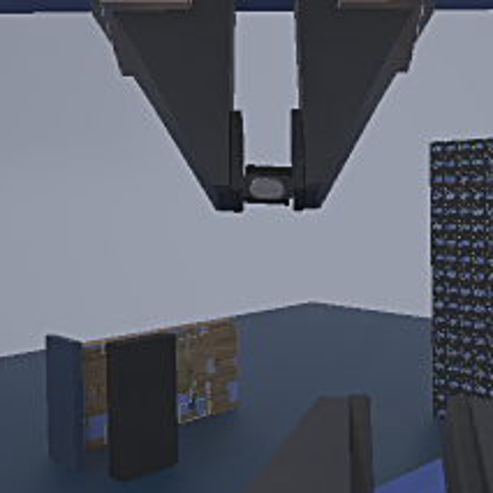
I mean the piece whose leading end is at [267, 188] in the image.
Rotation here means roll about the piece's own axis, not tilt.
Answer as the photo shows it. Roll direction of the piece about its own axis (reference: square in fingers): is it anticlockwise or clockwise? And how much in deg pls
Clockwise, 4.6 degrees

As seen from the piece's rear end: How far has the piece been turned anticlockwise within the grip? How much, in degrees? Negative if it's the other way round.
4.6
